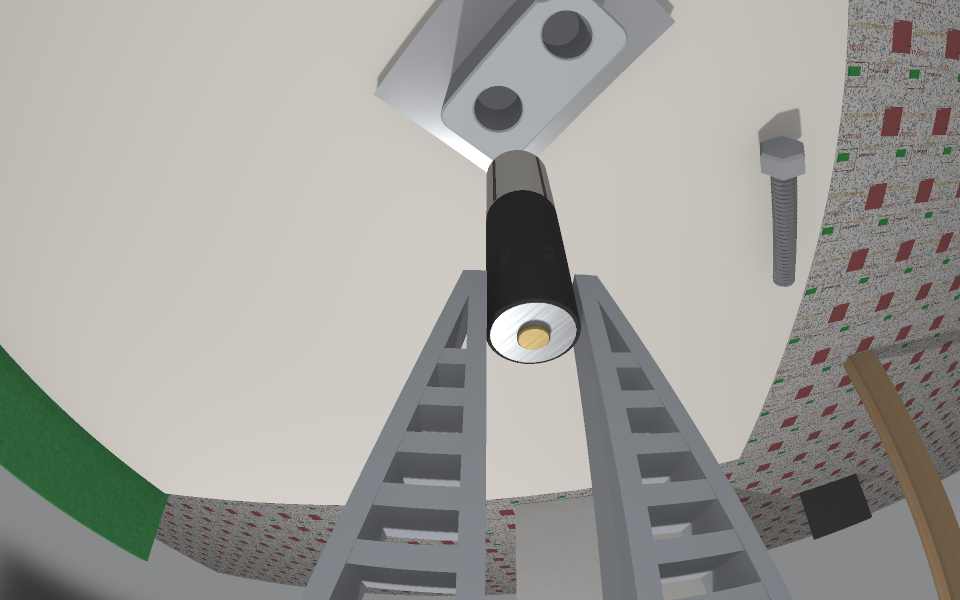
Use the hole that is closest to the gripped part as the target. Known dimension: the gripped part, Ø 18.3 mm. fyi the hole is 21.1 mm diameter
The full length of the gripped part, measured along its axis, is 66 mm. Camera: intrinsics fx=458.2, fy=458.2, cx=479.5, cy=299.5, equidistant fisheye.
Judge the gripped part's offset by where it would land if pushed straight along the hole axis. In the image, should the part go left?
Yes
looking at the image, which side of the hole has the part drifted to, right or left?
right
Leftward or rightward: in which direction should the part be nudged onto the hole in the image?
Leftward
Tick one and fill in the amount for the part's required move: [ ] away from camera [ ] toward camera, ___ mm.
Away from camera, 0.9 mm
